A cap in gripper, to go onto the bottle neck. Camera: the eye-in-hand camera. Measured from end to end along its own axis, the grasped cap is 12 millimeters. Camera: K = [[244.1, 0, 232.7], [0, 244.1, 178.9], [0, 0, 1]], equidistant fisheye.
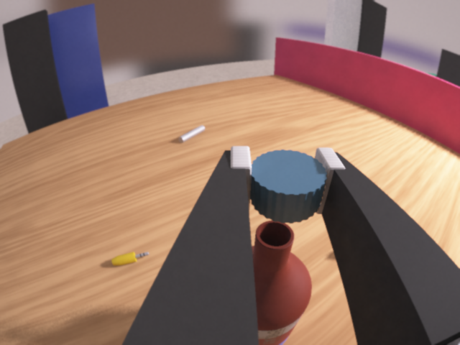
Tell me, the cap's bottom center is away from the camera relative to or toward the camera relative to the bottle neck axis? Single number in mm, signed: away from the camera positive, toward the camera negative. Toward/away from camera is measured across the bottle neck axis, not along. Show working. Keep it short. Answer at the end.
Bottom at (285, 197), bottle neck at (275, 233)
Gap along the axis ≈ 25.3 mm
Pushed straight on, it lands at (276, 243)
Its miss has a component of 9.2 px toward the camera
Scale that way ≈ 1.78 px/mm
Offset = 9.2 / 1.78 = 5.2 mm
Answer: -5.2
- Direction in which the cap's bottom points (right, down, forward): [0.04, 0.80, 0.61]
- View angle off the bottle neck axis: 42°
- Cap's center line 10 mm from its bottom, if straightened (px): (289, 173)
